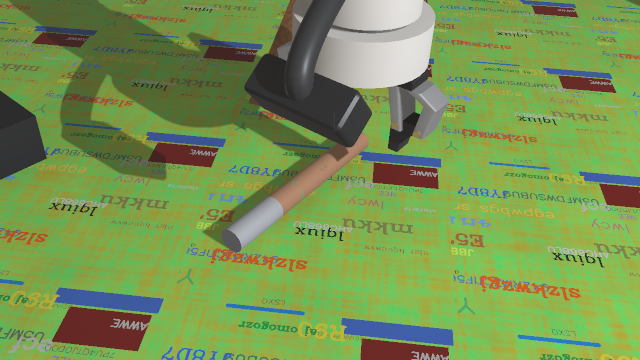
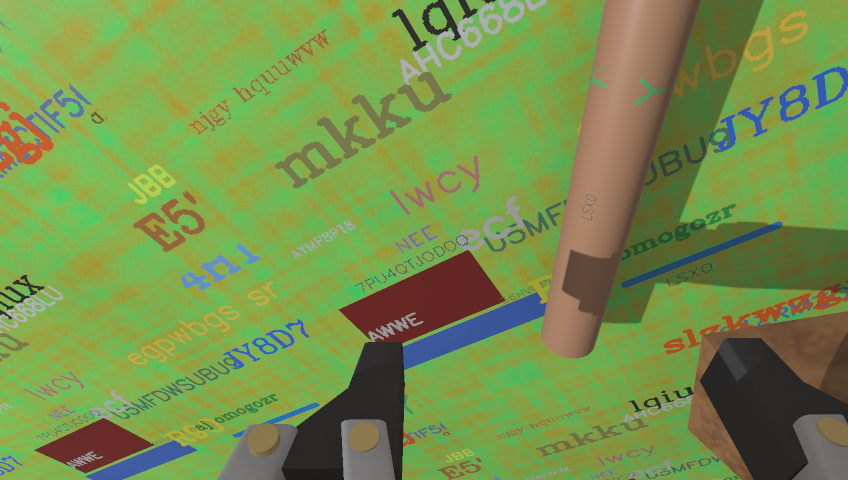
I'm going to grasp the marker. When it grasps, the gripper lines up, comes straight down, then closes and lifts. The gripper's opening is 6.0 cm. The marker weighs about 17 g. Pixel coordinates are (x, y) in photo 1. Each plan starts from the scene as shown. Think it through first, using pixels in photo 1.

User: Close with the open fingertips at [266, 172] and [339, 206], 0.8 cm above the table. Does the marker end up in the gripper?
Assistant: Way in: clear.
The fingers overlap it by 0.8 cm from their tips.
Width at the pads: 1.5 cm
Once gripped, the pads press on it head-on.
Weight: about 17 g
Center of mass: [301, 185], 0.2 cm horizontally from the middle of where it's gripped
The pads can hold that.
Answer: Yes

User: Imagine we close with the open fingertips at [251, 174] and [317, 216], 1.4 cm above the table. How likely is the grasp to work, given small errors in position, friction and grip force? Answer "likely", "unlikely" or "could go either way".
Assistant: Way in: clear.
The fingers overlap it by 0.2 cm from their tips.
They meet a corner or a slope.
That's too steep for friction to hold.
Answer: unlikely

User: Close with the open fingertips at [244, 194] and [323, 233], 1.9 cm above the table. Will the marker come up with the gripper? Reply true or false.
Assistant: Way in: clear.
Between the pads: nothing. They close 0.3 cm short of it.
Answer: false

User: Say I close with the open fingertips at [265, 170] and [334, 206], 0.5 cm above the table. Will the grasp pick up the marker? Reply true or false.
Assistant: Way in: clear.
The fingers overlap it by 1.1 cm from their tips.
Width at the pads: 1.5 cm
Once gripped, the pads press on it head-on.
Weight: about 17 g
Center of mass: [301, 185], 0.1 cm horizontally from the middle of where it's gripped
The pads can hold that.
Answer: true

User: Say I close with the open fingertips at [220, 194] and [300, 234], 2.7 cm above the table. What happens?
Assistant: Way in: clear.
Between the pads: nothing. They close 1.1 cm short of it.
Answer: The fingers miss it, and close on air.

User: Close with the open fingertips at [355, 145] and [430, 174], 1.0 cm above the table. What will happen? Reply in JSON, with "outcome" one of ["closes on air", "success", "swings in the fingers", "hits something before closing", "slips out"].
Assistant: Way in: a finger hits the marker at [346, 141].
Answer: {"outcome": "hits something before closing"}
